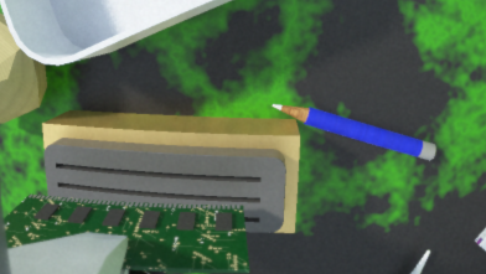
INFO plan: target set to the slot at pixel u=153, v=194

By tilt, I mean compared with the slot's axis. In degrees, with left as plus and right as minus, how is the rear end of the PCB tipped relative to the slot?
-5.4°

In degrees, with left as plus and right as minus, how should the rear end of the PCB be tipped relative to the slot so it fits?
+5.4°

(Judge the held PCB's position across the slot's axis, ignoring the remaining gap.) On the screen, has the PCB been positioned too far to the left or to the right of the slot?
It has been positioned too far to the left.

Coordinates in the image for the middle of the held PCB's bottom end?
[131, 203]

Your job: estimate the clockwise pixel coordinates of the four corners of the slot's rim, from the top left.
[60, 182], [256, 197], [256, 202], [61, 187]

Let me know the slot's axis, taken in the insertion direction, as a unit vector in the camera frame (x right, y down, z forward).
[0.07, -0.09, 0.99]

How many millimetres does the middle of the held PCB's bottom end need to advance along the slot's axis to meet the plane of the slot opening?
12.2 mm

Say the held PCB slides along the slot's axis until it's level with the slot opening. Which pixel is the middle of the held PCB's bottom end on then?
[139, 192]

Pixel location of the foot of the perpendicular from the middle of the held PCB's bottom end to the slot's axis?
[146, 205]

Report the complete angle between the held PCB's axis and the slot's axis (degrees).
5.4
